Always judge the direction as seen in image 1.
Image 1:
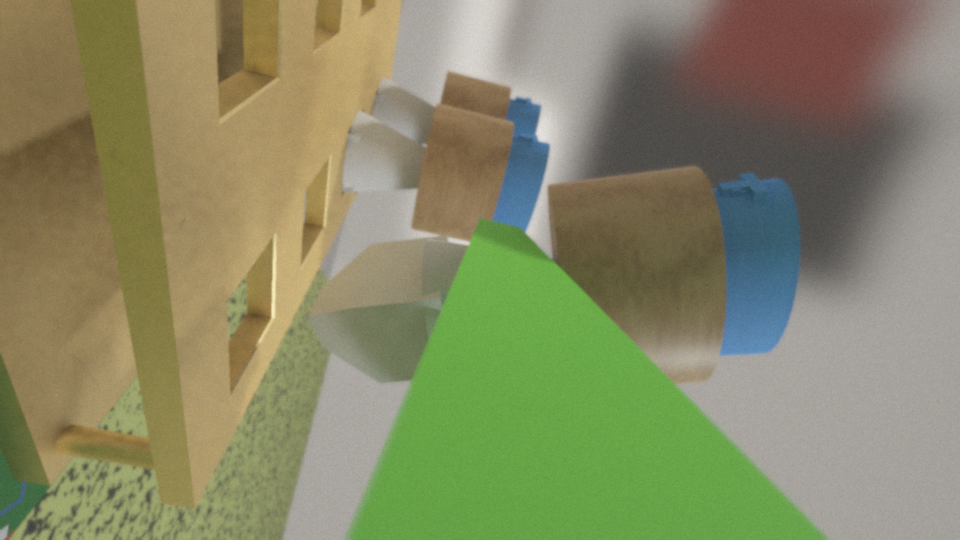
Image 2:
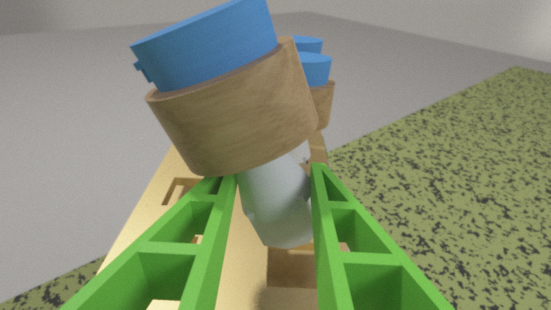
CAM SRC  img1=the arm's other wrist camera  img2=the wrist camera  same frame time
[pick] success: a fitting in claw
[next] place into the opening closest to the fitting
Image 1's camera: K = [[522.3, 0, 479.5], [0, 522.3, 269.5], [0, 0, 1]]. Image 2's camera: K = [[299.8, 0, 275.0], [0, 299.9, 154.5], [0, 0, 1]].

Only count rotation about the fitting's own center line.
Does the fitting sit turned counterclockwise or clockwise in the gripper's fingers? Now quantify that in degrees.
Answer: 4 degrees counterclockwise
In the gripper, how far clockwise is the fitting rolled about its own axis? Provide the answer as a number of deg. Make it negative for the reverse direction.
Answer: -4
